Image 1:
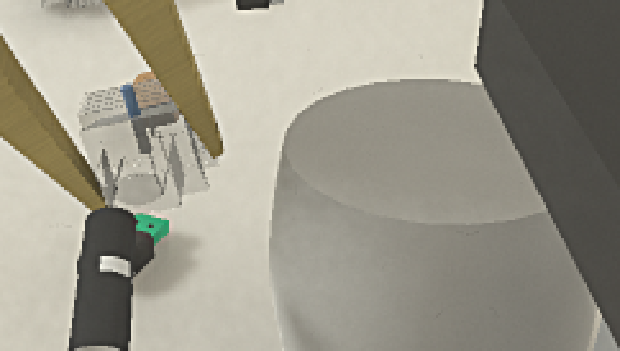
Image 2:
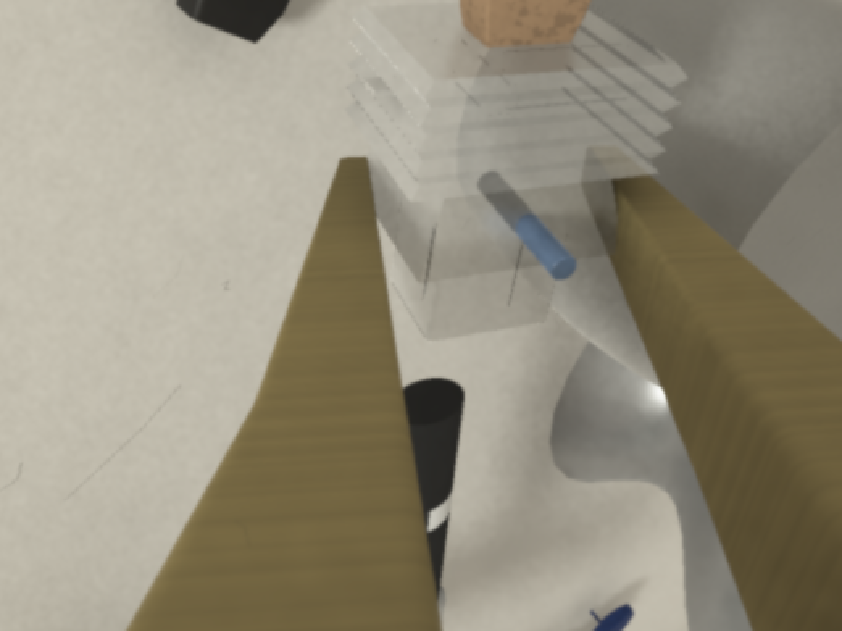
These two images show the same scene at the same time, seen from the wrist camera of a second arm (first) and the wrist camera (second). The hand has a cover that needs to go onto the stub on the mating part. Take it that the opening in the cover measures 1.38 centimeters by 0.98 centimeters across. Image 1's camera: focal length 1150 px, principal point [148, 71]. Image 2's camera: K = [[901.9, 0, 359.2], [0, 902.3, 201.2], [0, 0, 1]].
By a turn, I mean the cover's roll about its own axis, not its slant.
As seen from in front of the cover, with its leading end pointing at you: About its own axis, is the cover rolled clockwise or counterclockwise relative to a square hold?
Clockwise
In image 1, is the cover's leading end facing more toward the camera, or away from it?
Toward
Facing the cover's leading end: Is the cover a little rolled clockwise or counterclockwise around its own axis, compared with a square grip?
Clockwise
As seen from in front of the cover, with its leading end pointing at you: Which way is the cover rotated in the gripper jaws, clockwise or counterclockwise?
Clockwise
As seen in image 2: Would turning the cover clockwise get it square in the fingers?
Yes
